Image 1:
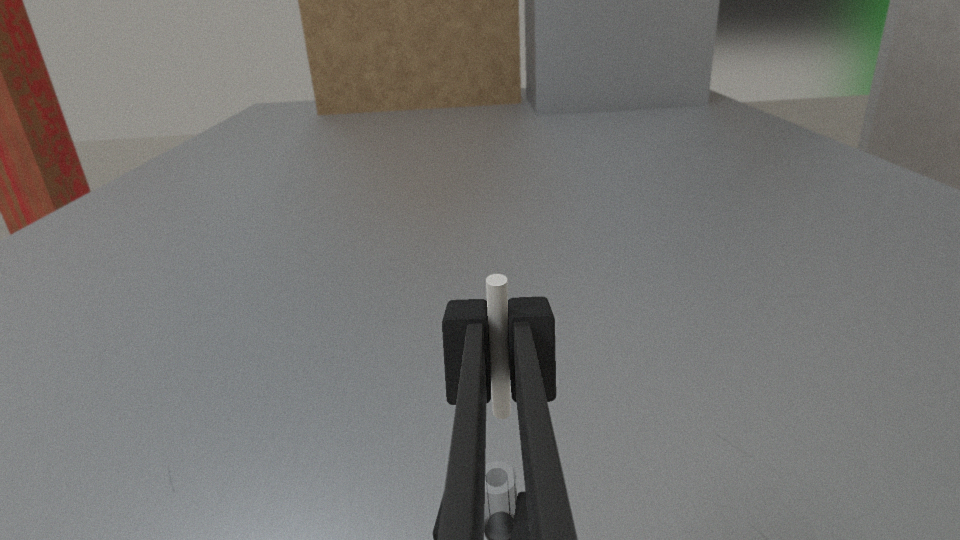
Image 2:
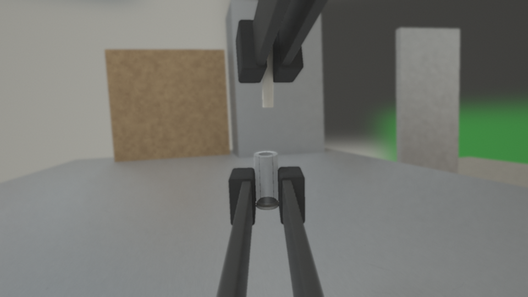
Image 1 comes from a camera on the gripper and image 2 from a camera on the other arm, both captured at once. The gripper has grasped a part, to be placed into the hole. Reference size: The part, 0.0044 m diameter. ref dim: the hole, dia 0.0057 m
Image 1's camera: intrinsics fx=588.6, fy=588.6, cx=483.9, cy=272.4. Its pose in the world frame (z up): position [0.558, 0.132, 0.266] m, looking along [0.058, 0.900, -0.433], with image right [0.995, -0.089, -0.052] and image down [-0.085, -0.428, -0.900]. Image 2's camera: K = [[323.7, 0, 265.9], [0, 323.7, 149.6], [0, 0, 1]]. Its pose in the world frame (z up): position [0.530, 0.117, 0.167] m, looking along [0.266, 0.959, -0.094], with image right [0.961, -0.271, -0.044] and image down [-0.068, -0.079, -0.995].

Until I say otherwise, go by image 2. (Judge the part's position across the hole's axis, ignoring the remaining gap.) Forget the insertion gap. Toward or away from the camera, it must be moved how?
Toward the camera

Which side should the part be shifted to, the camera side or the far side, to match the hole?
The camera side, 5.1 mm.

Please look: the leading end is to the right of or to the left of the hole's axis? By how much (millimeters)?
Right, 1.6 mm

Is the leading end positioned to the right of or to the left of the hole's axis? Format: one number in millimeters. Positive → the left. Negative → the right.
-1.6
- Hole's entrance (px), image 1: (496, 477)
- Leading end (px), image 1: (501, 412)
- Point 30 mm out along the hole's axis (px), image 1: (488, 393)
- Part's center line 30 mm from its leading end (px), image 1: (497, 315)
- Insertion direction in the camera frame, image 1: [0.07, 0.82, 0.56]
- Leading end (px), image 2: (267, 107)
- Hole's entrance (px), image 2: (265, 153)
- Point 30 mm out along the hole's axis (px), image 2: (263, 79)
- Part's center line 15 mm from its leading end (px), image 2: (267, 69)
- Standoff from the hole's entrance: 18.7 mm
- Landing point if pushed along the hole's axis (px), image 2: (269, 150)
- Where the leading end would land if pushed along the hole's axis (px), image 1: (505, 461)
